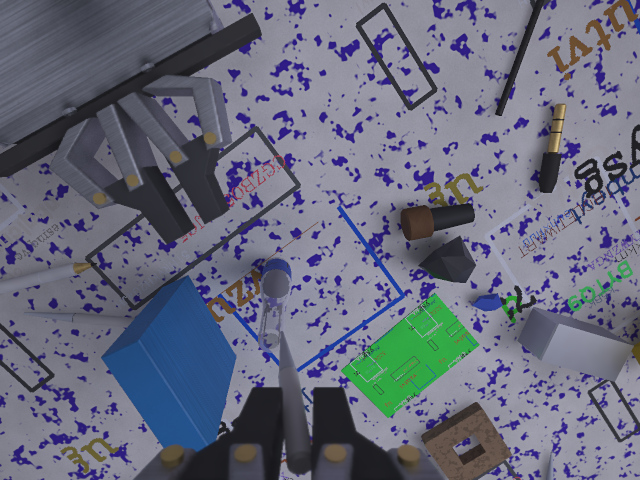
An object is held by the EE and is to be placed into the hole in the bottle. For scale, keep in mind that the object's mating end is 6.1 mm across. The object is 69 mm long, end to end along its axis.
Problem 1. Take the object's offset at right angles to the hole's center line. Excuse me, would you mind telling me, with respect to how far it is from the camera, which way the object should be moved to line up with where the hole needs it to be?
Farther from the camera
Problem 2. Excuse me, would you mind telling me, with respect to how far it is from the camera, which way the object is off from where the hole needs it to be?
Too near the camera
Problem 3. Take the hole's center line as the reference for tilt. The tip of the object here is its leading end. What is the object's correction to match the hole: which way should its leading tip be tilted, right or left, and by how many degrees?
Right, 5 degrees
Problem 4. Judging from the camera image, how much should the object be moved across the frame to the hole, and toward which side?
4.3 mm toward the left
